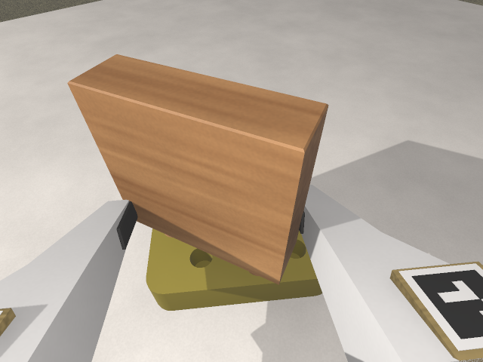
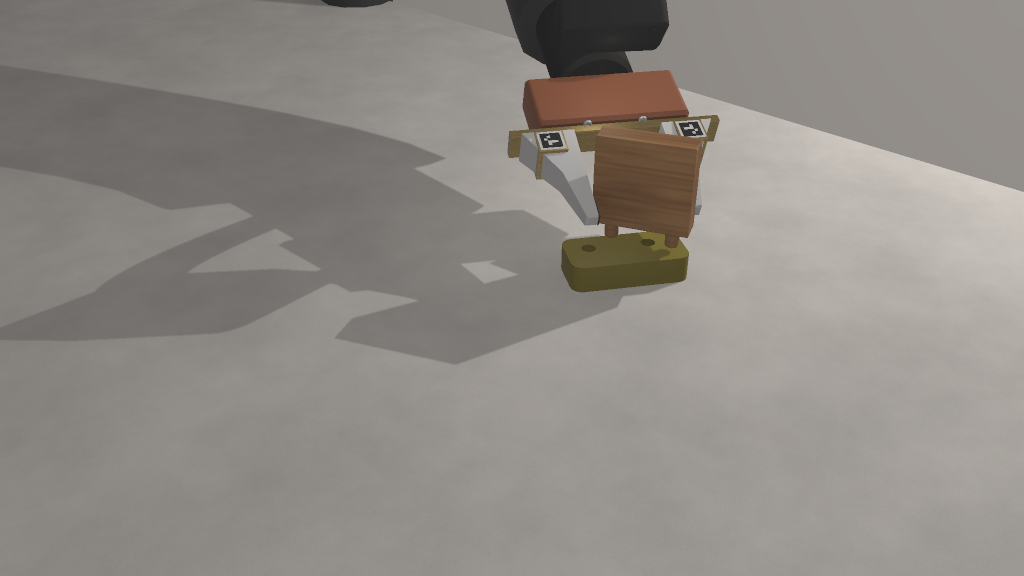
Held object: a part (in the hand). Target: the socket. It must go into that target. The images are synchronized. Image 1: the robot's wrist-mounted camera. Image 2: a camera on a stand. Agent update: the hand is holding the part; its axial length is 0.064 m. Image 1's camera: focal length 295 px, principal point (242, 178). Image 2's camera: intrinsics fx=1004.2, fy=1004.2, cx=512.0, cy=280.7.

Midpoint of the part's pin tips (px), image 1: (213, 246)
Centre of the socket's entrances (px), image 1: (248, 252)
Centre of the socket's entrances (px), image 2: (618, 245)
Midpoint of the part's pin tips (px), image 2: (641, 240)
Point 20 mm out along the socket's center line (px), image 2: (620, 214)
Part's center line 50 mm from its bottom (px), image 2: (647, 160)
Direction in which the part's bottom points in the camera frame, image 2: [0.00, 0.85, 0.52]
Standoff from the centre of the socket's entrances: 3.1 mm
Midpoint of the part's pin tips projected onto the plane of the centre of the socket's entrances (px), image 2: (640, 244)
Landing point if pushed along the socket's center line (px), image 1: (214, 251)

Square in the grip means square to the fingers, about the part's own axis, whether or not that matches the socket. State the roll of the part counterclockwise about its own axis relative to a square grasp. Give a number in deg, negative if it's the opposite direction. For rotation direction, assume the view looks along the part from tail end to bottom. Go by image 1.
-31

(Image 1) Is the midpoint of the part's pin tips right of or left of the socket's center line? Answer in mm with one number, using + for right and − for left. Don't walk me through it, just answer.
-12.7

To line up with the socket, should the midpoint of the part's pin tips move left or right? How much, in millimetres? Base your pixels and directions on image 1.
Right, 12.7 mm

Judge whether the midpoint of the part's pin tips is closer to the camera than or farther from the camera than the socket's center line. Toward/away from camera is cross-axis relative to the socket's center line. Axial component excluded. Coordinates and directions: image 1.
Farther

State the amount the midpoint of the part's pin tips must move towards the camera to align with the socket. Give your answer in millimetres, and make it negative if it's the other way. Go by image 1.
1.9

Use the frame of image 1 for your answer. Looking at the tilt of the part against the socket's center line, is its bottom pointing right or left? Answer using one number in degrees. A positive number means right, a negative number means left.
0

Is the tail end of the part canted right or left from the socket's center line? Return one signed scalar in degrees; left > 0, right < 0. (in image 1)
0

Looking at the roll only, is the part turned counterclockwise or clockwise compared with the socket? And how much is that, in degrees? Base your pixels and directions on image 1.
Clockwise, 31 degrees

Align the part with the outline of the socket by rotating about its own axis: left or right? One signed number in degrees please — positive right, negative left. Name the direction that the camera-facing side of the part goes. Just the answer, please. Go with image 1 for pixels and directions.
31
